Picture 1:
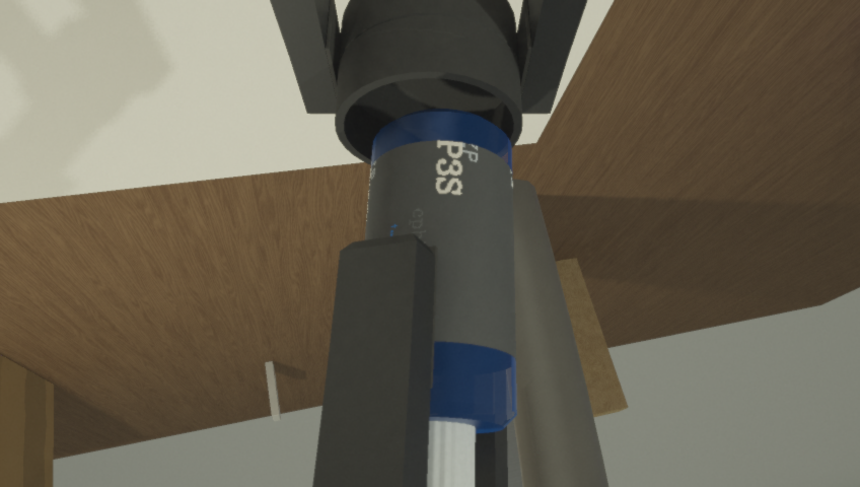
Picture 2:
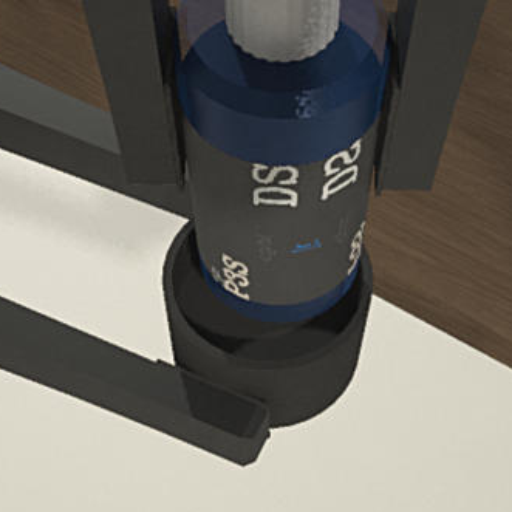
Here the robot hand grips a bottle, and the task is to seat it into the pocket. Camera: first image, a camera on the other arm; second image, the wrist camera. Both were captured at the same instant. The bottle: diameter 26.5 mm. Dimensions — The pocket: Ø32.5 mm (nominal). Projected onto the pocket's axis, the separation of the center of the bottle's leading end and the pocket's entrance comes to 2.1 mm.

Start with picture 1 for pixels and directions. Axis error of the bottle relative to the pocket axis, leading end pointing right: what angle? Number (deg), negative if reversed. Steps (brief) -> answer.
Leading end at [442, 142]
50 mm back along its center line: [433, 409]
If it were straight, that would be at [444, 410]
The difference has a component of 11.0 px left
At about 6.2 px/mm, that's 11.0 / 6.2 = 1.8 mm
Its back end leans asin(1.8 / 50) = 2° that way, so its leading end points right
Answer: +2
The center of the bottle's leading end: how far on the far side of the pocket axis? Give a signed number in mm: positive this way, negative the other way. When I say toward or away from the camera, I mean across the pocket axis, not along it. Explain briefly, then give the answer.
Picture 1: leading end at [442, 142], pocket at [428, 131]
Picture 2: leading end at [279, 259], pocket at [268, 275]
Let g be the gap along the axis, d the offset away from picture 1's camera, and s the offset to the right in picture 1
s ≈ 2.6 mm
In picture 1 it looks 2.2 mm out along the axis: 0.84 g + 0.54 d - 0.01 s = 2.2
In picture 2 it looks 1.8 mm across the axis (right is positive): 0.92 d + 0.39 s = 1.8
Solving: g = 2.1 mm, d = 0.9 mm
Answer: +0.9
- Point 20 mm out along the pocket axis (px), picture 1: [428, 226]
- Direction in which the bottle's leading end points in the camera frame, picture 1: [0.04, -0.92, 0.39]
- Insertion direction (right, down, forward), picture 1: [0.00, -0.92, 0.38]
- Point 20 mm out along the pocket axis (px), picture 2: [270, 203]
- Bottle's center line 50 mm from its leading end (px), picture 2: [282, 35]
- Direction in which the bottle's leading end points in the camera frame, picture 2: [-0.01, 0.43, 0.90]
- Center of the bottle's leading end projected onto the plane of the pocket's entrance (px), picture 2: [279, 266]
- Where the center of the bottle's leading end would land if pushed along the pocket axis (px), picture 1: [442, 133]
